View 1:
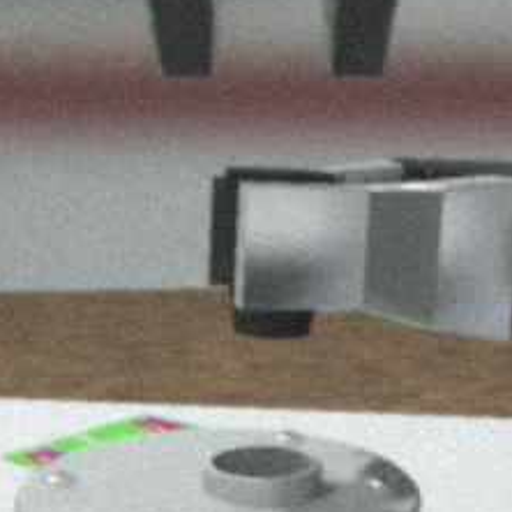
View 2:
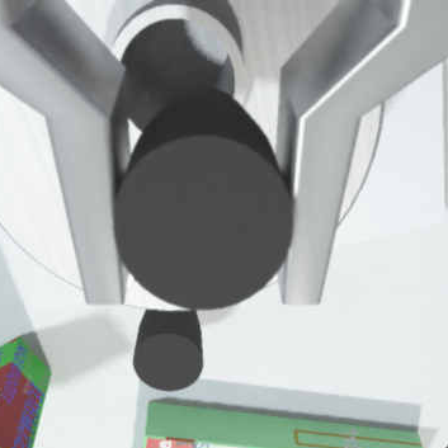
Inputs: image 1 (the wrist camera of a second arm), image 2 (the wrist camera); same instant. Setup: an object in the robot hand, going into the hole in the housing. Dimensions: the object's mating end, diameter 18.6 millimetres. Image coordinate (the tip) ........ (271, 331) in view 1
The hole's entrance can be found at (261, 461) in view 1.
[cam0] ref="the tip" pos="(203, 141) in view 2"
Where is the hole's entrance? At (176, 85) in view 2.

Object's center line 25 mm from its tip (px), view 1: (278, 195)
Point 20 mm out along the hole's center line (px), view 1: (261, 360)
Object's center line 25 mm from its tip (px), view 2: (203, 214)
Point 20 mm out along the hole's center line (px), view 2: (172, 129)
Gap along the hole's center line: 26.4 mm
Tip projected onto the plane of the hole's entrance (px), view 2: (203, 81)
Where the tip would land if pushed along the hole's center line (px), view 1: (271, 468)

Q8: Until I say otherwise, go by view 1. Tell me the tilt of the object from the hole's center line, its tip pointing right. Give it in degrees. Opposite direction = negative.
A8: -3

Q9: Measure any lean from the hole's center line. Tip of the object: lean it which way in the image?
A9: Right

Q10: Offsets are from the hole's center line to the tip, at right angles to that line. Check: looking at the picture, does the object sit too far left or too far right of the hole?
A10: Too far right

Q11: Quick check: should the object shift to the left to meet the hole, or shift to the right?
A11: It should shift to the left.

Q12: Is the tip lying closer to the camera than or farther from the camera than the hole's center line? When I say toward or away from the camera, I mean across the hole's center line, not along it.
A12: Closer

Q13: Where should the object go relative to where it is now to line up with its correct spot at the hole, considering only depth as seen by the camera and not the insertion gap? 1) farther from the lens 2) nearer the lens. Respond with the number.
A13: 1

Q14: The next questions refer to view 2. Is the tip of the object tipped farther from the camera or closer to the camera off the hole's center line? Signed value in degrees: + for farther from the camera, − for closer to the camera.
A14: 3

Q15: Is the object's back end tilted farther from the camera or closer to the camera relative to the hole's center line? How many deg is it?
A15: Closer, 3°

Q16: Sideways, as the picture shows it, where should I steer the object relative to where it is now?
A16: Further left
